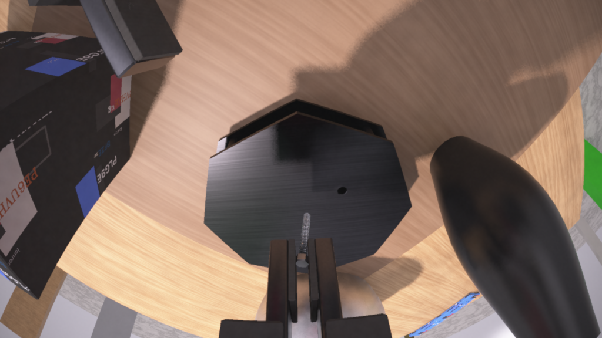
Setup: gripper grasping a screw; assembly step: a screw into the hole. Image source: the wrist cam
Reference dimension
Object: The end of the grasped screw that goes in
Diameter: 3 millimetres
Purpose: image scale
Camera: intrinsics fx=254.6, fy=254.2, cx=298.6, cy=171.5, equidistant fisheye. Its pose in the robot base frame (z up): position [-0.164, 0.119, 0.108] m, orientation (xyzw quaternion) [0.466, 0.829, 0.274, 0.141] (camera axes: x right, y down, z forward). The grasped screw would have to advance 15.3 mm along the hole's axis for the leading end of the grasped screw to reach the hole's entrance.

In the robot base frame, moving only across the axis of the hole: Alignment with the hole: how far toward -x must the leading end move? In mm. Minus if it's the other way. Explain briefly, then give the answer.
Move to the right ≈ 17.0 mm, along [-0.67, 0.75, 0.00]
Move away from the viewer ≈ 2.9 mm, along [0.75, 0.67, 0.00]
x: 17.0 × -0.67 + 2.9 × 0.75 = -9.2 mm
Answer: +9.2

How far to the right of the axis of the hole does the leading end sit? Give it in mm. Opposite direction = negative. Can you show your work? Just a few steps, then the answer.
Leading end at (307, 215), hole at (342, 191)
Gap along the axis ≈ 15.3 mm
Pushed straight in, it lands at (305, 191)
Its miss has a component of 36.3 px to the left
Scale that way ≈ 2.14 px/mm
Offset = 36.3 / 2.14 = 17.0 mm
Answer: -17.0

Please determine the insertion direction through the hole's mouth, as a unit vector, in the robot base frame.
[0.00, 0.00, -1.00]

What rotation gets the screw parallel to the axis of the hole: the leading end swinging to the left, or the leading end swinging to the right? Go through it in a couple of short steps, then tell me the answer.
Leading end at (307, 215)
20 mm back along its center line: (303, 252)
If it were straight, that would be at (309, 253)
The difference has a component of 6.2 px to the left
At about 2.73 px/mm, that's 6.2 / 2.73 = 2.3 mm
Its tail end leans asin(2.3 / 20) = 7° that way, so its leading end points to the right
Answer: left

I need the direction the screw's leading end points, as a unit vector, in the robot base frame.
[-0.04, 0.12, -0.99]

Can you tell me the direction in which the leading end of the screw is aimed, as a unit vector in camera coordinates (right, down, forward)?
[0.10, -0.56, 0.82]
